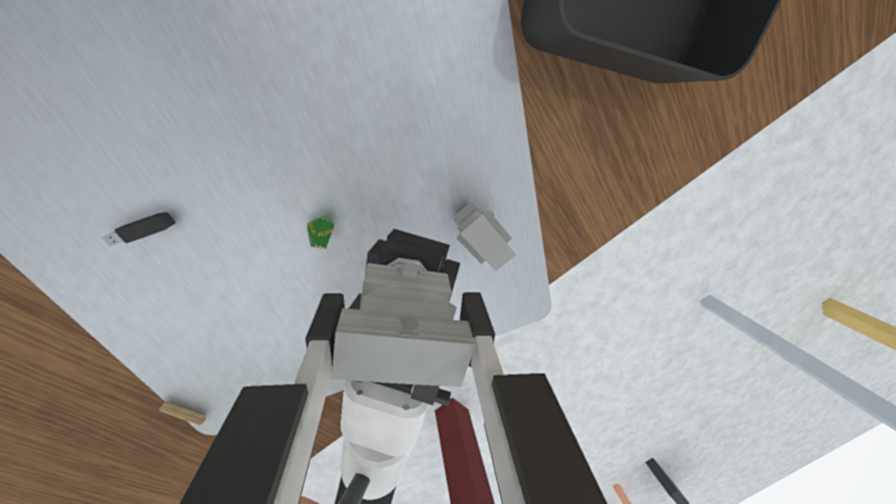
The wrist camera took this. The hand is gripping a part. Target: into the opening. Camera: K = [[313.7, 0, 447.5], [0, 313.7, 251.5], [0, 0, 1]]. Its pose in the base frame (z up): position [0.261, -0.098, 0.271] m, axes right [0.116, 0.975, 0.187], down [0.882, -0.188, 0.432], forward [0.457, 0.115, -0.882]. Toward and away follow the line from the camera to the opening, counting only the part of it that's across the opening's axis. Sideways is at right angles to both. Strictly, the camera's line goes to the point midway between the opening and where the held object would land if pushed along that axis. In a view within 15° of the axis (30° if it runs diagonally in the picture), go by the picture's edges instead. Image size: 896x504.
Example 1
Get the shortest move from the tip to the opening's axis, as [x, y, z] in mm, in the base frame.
[2.1, -0.8, -0.1]
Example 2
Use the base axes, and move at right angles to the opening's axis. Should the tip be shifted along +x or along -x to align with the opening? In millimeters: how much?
2.1 mm +x
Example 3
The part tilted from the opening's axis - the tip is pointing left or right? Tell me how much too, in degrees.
16° left
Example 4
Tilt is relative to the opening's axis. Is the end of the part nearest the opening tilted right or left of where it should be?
left
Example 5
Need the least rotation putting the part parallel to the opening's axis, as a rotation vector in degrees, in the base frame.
[15, -6, -1]
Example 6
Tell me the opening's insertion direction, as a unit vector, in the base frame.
[0.08, 0.33, -0.94]
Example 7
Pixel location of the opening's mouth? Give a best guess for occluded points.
[405, 279]
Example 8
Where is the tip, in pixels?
[404, 279]
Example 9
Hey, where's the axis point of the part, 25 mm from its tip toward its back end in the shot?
[404, 310]
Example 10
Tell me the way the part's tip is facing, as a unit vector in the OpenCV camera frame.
[-0.12, -0.47, 0.88]
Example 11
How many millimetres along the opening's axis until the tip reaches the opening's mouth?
3.6 mm
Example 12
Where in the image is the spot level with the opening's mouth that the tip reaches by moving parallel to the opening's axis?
[406, 276]
